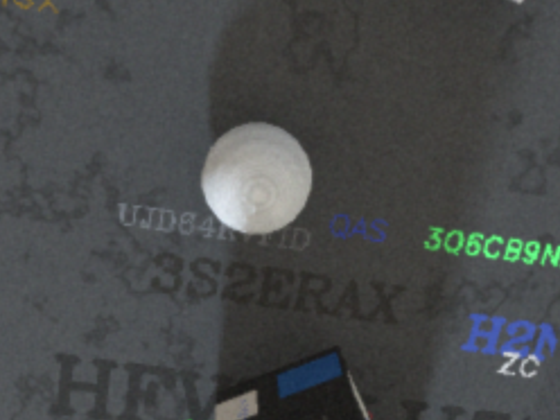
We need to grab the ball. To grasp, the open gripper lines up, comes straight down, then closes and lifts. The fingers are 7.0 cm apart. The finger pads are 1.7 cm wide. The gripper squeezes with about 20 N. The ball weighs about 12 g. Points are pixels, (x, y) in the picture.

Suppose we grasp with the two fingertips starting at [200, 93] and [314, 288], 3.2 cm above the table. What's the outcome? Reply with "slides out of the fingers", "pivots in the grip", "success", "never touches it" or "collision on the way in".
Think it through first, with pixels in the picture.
Way in: clear.
The fingers overlap it by 0.2 cm from their tips.
They meet a corner or a slope.
That's too steep for friction to hold.
Answer: slides out of the fingers
